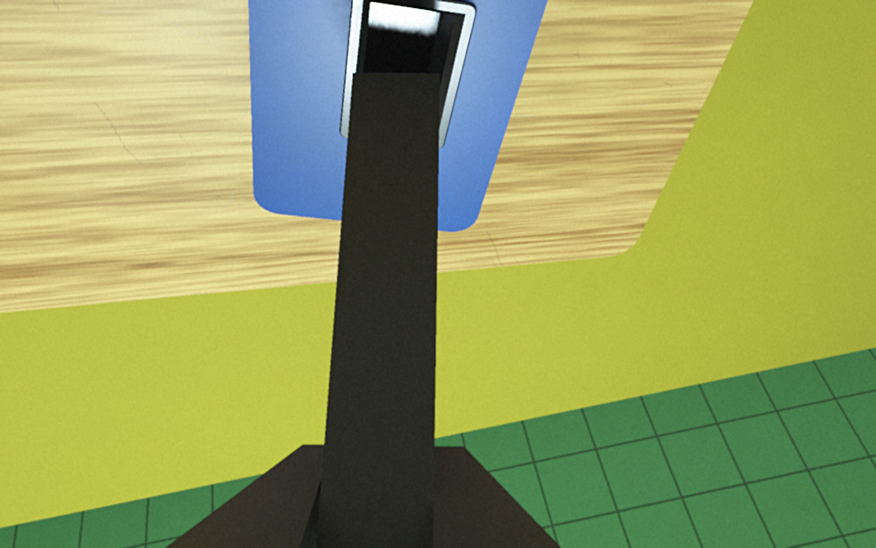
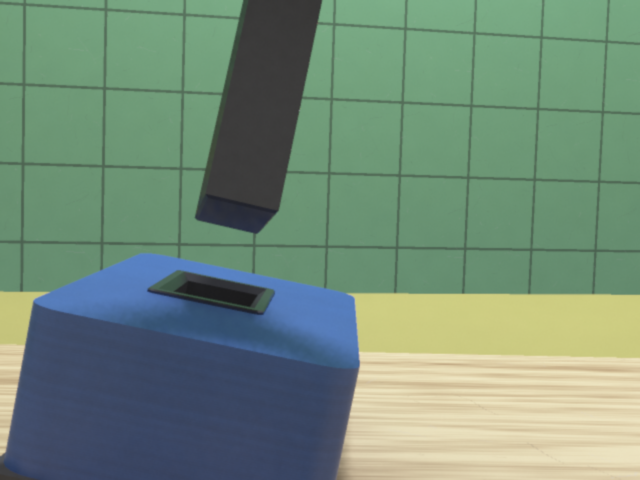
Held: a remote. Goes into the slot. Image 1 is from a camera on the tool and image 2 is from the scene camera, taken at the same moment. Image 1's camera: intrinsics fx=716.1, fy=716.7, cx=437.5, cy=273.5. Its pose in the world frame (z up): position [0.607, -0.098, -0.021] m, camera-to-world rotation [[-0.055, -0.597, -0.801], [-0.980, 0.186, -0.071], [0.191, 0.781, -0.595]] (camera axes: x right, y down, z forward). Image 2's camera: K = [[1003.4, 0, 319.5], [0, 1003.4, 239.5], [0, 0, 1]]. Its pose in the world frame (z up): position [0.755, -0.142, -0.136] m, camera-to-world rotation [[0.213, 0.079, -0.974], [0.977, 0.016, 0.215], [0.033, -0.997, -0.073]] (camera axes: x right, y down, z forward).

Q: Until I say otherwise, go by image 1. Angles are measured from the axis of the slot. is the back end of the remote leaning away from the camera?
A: yes
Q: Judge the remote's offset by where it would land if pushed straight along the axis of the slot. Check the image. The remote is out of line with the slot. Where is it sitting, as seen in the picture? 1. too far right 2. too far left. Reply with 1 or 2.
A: 2
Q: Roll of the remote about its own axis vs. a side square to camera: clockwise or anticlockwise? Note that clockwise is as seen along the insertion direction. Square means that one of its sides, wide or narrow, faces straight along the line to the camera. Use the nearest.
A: anticlockwise
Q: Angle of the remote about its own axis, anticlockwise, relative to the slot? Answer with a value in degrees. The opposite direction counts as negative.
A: 10
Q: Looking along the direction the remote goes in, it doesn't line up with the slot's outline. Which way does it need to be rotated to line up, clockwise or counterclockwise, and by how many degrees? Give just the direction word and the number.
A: clockwise 10
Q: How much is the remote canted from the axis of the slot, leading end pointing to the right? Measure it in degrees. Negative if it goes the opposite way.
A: 2
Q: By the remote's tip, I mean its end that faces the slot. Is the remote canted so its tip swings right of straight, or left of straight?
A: Right
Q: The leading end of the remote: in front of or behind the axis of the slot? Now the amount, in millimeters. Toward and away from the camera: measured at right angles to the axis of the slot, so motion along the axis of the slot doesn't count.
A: in front, 2 mm
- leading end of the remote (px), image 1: (399, 119)
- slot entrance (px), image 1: (403, 77)
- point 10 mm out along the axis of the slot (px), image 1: (402, 102)
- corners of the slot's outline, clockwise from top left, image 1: (370, 7), (456, 20), (430, 136), (356, 127)
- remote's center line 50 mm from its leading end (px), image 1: (391, 322)
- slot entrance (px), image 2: (216, 288)
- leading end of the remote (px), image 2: (233, 217)
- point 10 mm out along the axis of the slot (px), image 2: (223, 251)
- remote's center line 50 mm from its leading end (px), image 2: (272, 38)
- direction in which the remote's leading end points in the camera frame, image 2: [-0.19, 0.96, -0.19]
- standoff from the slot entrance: 20 mm
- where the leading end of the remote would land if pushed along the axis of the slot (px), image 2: (219, 290)
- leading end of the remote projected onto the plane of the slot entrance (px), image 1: (400, 68)
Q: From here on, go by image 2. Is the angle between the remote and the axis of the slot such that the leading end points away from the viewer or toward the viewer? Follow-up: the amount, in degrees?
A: toward, 15°
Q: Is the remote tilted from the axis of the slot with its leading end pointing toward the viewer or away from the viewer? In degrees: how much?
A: toward, 15°
